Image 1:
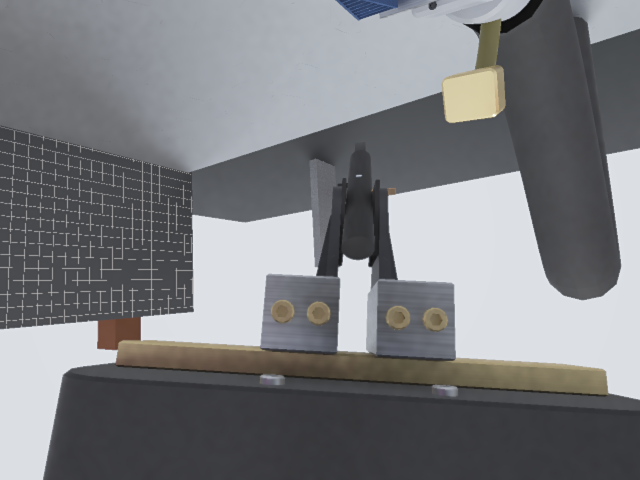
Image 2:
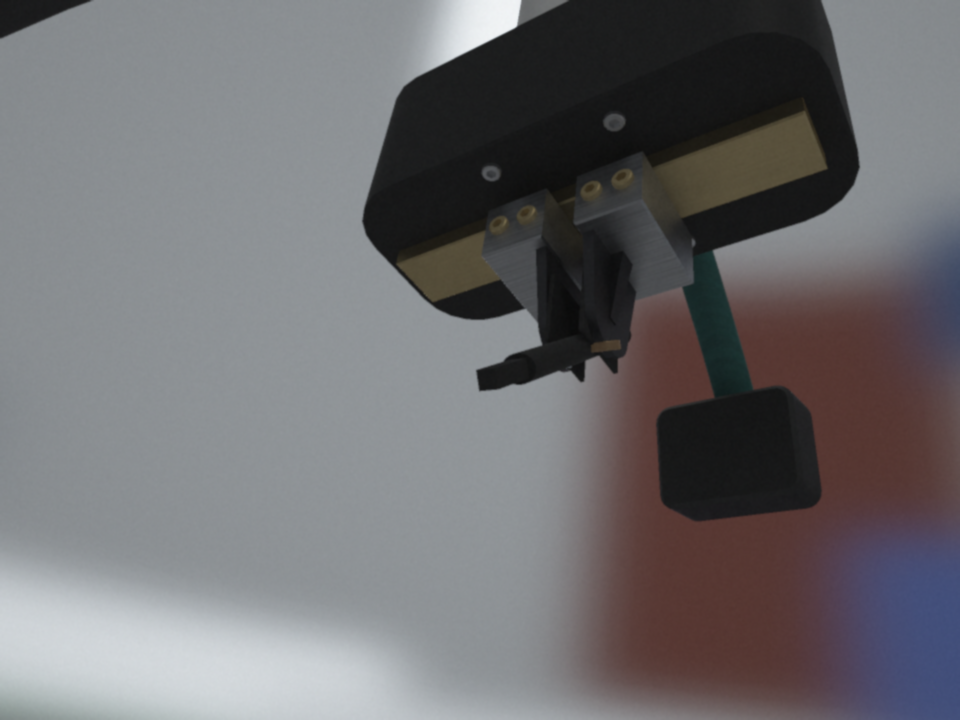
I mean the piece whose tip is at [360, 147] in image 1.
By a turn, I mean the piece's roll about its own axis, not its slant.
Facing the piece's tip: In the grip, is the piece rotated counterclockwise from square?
No

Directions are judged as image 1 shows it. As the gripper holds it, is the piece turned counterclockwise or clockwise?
Counterclockwise

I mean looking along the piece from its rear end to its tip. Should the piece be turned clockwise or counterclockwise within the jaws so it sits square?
Clockwise

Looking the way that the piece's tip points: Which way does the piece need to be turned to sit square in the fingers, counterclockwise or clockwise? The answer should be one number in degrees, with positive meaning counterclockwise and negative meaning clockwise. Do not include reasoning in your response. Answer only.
-8.5
